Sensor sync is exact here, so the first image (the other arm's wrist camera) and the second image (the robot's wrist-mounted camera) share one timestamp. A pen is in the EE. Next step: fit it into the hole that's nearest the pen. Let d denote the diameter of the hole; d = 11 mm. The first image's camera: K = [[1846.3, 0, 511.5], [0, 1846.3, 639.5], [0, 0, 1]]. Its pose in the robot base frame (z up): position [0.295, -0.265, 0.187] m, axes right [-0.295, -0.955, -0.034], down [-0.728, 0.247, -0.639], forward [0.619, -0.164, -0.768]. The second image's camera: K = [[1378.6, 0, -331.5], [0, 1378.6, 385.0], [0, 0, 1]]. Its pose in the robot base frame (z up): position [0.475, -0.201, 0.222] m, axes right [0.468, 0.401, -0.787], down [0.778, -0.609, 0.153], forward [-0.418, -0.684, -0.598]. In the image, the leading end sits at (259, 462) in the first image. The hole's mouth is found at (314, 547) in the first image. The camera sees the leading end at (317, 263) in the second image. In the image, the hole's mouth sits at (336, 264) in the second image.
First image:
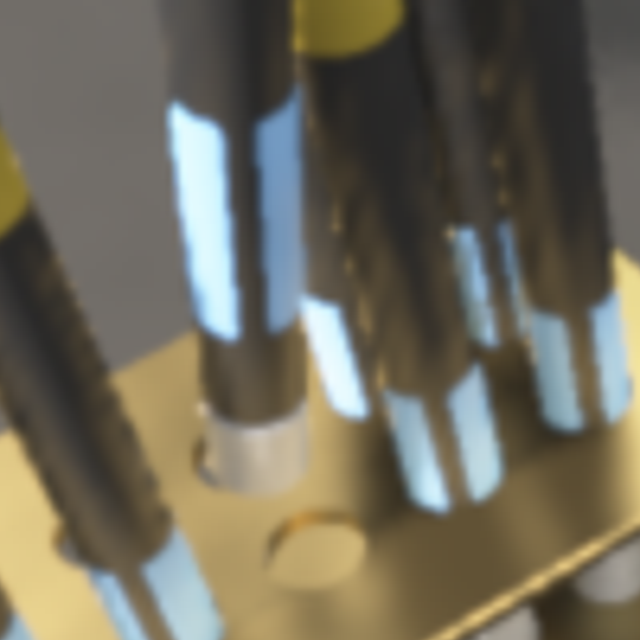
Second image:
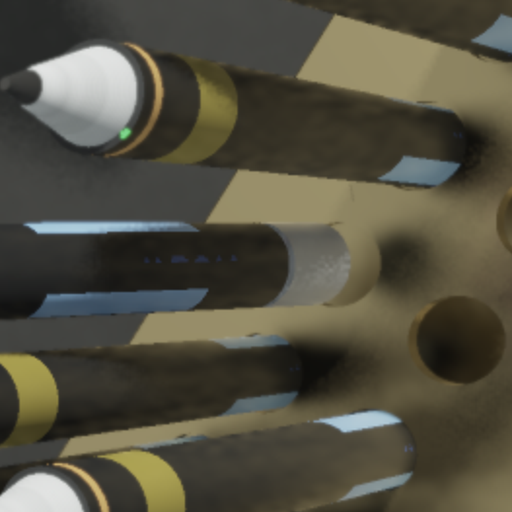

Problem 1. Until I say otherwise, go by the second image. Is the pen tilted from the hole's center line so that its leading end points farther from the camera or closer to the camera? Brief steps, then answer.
Leading end at (317, 263)
30 mm back along its center line: (143, 268)
If it were straight, that would be at (195, 262)
The difference has a component of 54.8 px farther from the camera
At about 8.5 px/mm, that's 54.8 / 8.5 = 6.4 mm
Its tail end leans asin(6.4 / 30) = 12° that way, so its leading end points closer to the camera
Answer: closer

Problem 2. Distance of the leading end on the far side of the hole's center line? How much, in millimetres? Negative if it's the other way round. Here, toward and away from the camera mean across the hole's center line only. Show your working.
The second image: leading end at (317, 263), hole at (336, 264)
The first image: leading end at (259, 462), hole at (314, 547)
Let g be the gap along the axis, d the offset away from the second image's camera, and s the offset downward in the second image
s ≈ -0.1 mm
In the second image it looks 2.1 mm out along the axis: 0.39 g + 0.92 d = 2.1
In the first image it looks 9.8 mm out along the axis: 0.66 g - 0.52 d + 0.54 s = 9.8
Solving: g = 12.5 mm, d = -3.0 mm
Answer: -3.0

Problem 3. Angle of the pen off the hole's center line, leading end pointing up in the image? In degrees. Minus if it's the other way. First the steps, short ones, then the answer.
Leading end at (317, 263)
30 mm back along its center line: (143, 268)
If it were straight, that would be at (195, 262)
The difference has a component of 5.9 px down in the image
At about 9.16 px/mm, that's 5.9 / 9.16 = 0.6 mm
Its tail end leans asin(0.6 / 30) = 1° that way, so its leading end points up in the image
Answer: 1
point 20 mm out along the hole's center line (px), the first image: (268, 419)
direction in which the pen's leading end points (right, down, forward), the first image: [-0.07, 0.53, 0.85]
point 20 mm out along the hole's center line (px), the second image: (264, 264)
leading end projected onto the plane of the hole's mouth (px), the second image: (361, 263)
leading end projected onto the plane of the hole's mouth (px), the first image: (289, 541)

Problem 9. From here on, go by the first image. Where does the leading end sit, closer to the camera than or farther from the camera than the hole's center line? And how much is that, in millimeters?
farther, 2.1 mm
